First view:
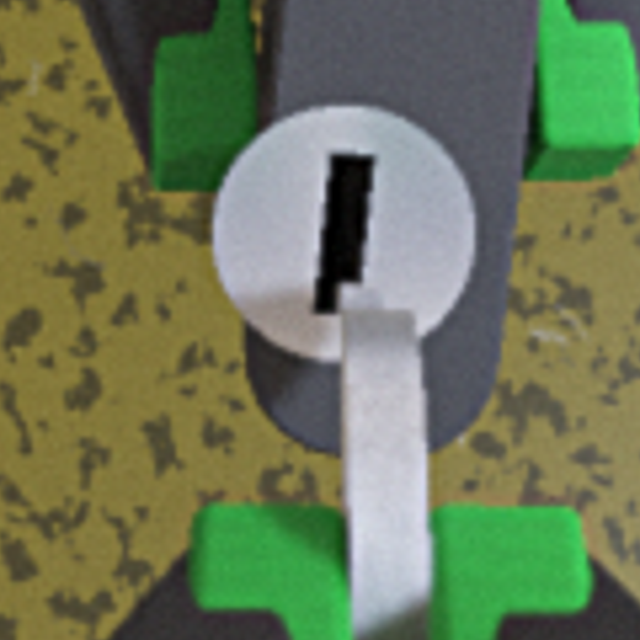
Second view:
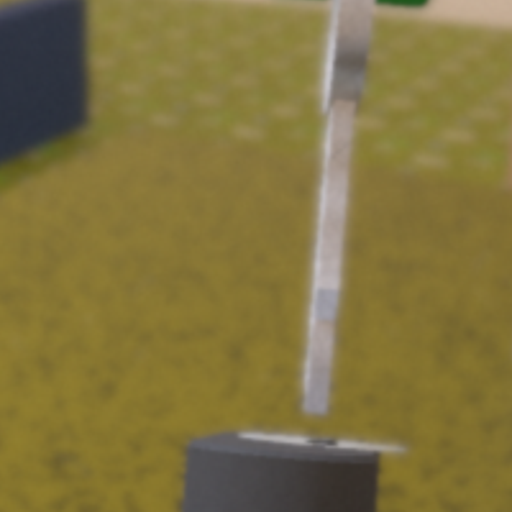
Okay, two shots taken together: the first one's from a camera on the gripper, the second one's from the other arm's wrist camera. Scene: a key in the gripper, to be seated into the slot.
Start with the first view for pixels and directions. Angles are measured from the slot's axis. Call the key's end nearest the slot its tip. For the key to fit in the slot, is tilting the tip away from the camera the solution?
No

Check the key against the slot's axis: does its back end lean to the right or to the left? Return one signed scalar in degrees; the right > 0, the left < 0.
-1

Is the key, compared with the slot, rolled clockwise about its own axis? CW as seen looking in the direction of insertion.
No

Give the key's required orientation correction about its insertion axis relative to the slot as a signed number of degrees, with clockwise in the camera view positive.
6°

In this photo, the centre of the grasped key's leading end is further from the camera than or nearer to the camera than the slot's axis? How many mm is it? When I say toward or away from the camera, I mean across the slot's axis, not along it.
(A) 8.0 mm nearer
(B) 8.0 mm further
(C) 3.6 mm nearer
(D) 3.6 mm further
D

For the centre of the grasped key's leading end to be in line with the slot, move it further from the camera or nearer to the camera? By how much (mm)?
Nearer, 3.6 mm
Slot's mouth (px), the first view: [344, 234]
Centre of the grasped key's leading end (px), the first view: [357, 308]
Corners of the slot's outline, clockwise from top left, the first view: [329, 150], [376, 155], [358, 317], [312, 312]
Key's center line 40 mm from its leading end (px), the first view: [383, 582]
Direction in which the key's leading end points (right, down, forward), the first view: [0.02, -0.08, 1.00]
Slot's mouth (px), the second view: [322, 442]
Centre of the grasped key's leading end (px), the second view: [314, 412]
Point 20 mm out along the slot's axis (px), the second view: [338, 215]
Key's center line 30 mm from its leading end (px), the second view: [343, 85]
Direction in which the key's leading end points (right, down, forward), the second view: [-0.10, 0.99, -0.10]
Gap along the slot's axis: 2.4 mm
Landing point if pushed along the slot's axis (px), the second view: [313, 440]
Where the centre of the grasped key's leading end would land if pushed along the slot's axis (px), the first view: [355, 295]
